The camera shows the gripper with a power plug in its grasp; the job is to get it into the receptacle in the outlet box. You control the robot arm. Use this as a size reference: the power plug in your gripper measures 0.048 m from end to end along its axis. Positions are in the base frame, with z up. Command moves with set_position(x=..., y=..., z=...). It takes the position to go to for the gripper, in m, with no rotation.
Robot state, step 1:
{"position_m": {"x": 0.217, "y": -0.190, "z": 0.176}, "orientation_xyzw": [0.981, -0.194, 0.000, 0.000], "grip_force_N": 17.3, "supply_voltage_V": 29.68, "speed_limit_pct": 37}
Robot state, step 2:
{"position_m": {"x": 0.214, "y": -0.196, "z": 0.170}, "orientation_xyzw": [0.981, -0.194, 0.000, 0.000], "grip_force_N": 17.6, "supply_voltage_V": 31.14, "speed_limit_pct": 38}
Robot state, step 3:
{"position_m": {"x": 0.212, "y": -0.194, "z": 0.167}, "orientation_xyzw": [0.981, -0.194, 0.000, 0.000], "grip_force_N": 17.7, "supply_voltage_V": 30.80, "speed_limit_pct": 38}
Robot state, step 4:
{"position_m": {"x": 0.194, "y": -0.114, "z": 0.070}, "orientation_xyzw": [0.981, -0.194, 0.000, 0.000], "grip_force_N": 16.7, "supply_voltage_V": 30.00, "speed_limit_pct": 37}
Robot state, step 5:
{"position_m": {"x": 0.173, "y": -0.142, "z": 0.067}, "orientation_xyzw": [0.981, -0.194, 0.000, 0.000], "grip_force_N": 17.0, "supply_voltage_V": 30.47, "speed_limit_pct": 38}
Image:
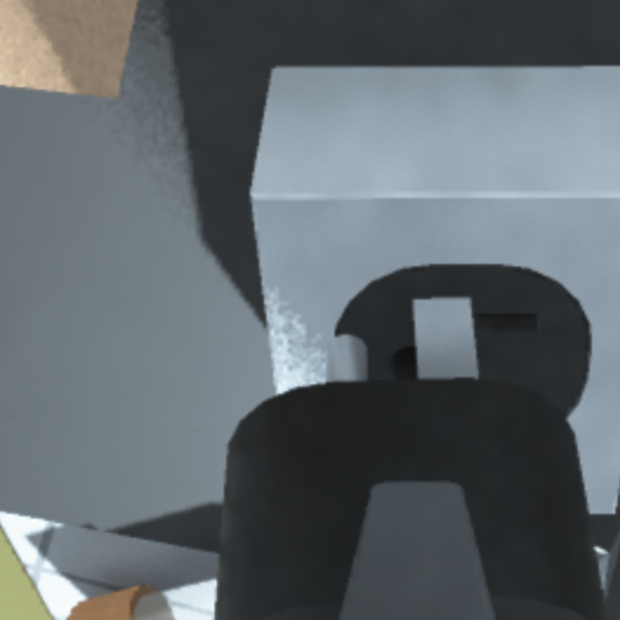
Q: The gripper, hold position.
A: set_position(x=0.173, y=-0.142, z=0.067)
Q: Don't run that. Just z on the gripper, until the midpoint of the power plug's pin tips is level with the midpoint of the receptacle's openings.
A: set_position(x=0.173, y=-0.142, z=0.064)
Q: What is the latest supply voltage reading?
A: 30.47 V
